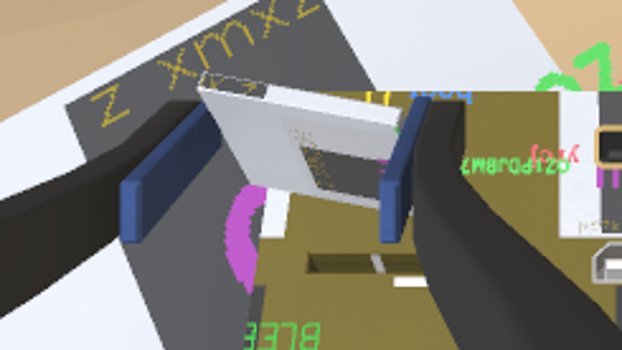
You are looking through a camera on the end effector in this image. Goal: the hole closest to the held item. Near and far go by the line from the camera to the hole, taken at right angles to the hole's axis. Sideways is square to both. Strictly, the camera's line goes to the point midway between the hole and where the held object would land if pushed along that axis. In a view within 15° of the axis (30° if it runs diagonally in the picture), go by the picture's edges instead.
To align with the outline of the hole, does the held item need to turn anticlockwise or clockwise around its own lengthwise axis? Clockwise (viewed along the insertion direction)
anticlockwise
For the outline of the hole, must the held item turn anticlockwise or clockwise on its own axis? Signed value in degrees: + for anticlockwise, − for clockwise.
11
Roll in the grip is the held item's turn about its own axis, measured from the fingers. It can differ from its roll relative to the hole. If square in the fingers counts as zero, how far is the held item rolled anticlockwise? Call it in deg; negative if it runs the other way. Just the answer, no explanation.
-11
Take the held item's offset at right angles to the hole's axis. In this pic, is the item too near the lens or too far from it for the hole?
Too far
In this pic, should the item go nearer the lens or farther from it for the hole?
Nearer
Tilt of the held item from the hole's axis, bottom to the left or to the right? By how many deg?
0°
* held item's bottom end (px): (338, 193)
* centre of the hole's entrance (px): (391, 262)
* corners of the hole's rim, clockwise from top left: (309, 253), (475, 253), (474, 271), (307, 271)
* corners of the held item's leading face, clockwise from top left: (256, 169), (426, 202), (422, 217), (251, 184)
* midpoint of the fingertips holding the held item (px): (319, 120)
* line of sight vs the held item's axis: 21°
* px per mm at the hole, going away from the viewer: 6.8
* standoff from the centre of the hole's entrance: 20.5 mm
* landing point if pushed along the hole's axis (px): (357, 240)
